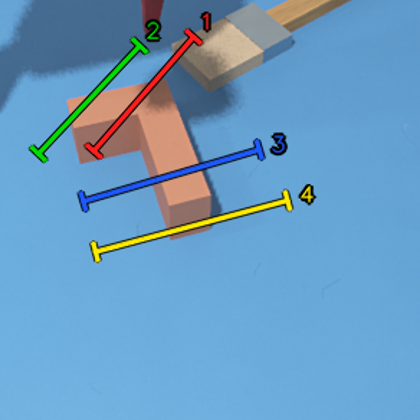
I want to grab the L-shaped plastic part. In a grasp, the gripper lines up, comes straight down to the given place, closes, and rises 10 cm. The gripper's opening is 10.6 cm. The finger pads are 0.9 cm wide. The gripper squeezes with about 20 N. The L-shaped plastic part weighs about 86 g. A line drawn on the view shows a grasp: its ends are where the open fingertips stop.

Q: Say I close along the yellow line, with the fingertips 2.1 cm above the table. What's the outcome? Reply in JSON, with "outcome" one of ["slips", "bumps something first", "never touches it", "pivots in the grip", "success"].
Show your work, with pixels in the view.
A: Open fingertips: (95, 251) and (287, 200)
Way in: clear.
Between the pads: nothing. They close 0.3 cm to the side of it.
Answer: {"outcome": "never touches it"}
